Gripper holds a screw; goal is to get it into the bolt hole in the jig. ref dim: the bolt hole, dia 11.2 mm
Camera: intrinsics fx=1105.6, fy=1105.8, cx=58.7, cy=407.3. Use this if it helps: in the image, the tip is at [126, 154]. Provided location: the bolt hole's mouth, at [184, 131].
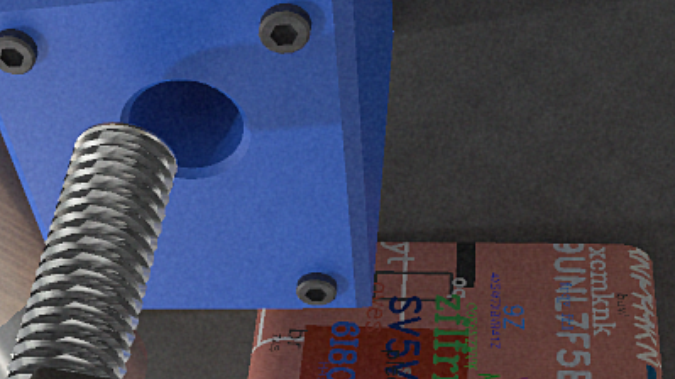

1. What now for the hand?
Tilt the screw's back end 9 degrees to the near side, pivoting on its tip. Move the screw 5 mm right and 2 mm to the far side. Then guide it straight in.
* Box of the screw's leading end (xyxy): [76, 120, 177, 185]
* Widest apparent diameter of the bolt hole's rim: 116 px
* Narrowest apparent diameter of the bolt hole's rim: 86 px
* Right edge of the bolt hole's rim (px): [241, 144]
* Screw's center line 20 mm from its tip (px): [74, 342]
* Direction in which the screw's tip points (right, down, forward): [0.25, -0.89, 0.38]
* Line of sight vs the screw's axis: 54 degrees
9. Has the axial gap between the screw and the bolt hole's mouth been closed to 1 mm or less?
No
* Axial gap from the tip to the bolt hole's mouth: 6 mm
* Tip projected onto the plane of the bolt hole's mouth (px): [138, 107]
